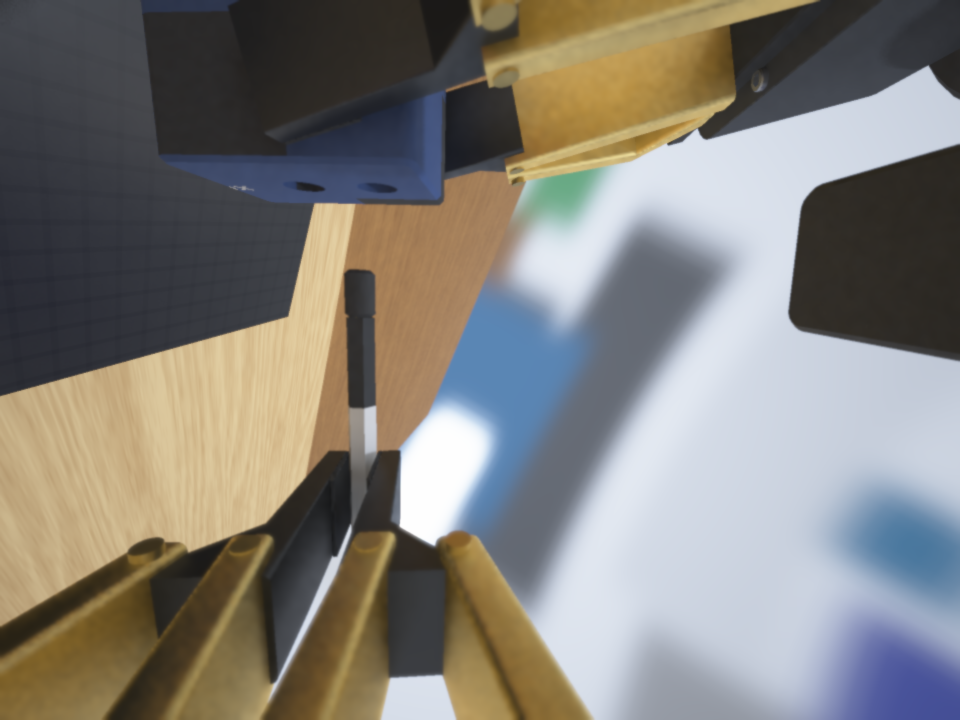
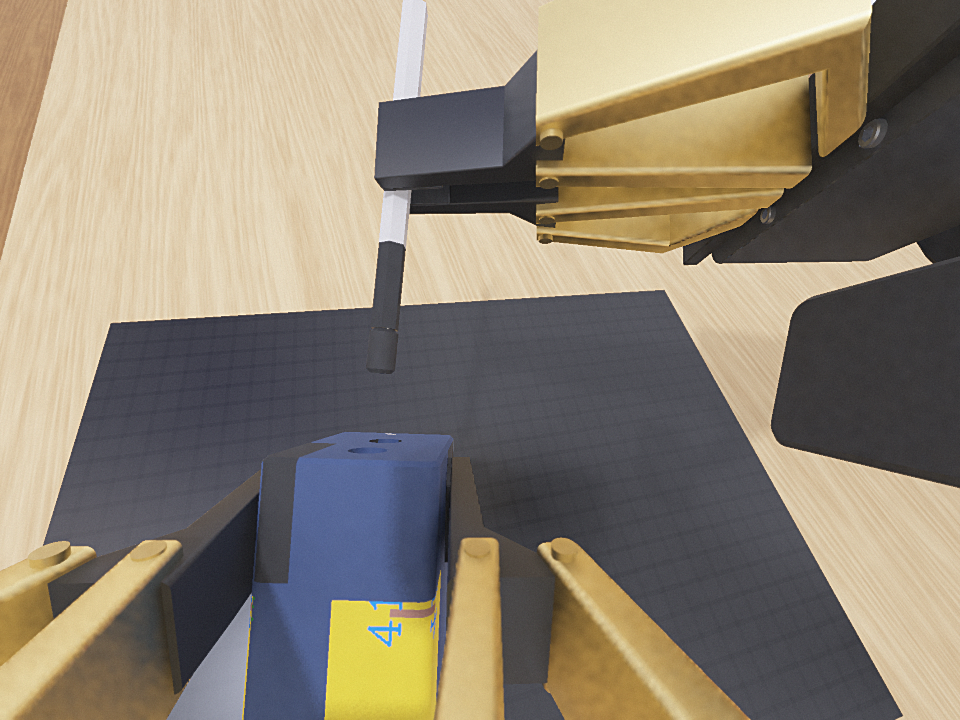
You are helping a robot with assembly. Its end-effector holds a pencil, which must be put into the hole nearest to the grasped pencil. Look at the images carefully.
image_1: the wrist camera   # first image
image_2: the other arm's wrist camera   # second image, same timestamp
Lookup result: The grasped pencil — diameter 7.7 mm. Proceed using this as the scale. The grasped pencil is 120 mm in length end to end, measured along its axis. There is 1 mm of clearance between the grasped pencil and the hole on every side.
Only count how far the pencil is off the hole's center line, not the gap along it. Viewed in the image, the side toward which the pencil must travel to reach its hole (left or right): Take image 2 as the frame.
Left

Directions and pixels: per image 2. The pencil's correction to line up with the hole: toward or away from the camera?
Toward

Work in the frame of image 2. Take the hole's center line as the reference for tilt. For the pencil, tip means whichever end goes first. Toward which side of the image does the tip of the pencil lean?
Left

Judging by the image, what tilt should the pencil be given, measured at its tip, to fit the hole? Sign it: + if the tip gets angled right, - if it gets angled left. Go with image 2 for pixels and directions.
2°

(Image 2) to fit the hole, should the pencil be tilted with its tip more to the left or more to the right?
right
